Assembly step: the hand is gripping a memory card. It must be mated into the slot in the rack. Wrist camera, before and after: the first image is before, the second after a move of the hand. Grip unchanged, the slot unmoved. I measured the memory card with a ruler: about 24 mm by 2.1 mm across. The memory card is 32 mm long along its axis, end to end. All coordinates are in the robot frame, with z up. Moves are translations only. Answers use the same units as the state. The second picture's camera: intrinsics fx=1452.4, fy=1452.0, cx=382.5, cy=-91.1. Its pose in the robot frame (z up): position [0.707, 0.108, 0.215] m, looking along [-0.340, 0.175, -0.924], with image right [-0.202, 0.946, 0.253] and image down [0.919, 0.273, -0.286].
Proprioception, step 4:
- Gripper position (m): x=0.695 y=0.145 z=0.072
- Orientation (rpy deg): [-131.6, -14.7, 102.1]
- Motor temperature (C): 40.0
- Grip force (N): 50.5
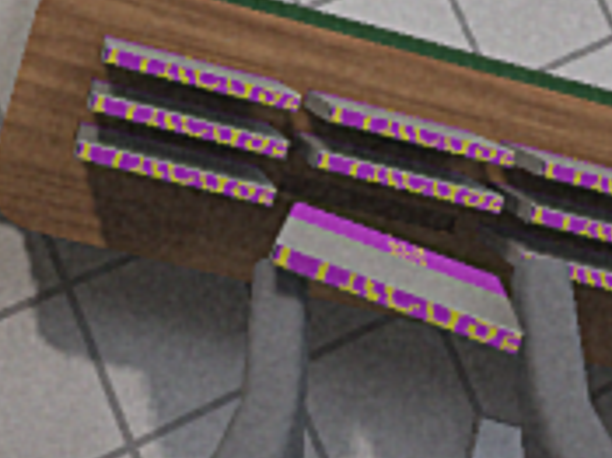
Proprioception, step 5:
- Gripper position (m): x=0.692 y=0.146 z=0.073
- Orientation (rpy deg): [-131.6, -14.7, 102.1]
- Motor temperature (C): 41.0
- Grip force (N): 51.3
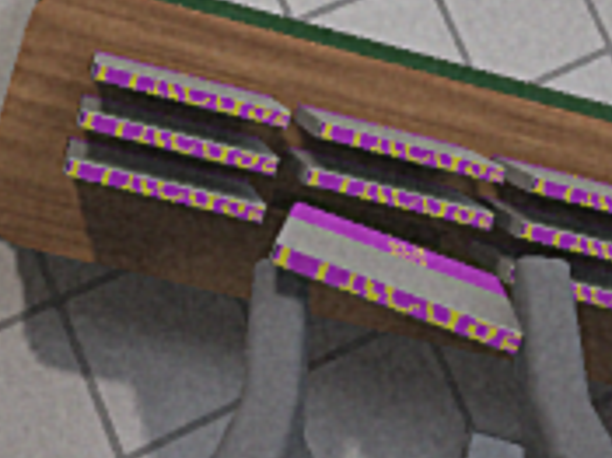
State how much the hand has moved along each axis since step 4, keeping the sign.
x=-0.003 y=0.001 z=0.001
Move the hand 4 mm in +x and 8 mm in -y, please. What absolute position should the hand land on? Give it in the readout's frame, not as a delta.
x=0.696 y=0.138 z=0.073
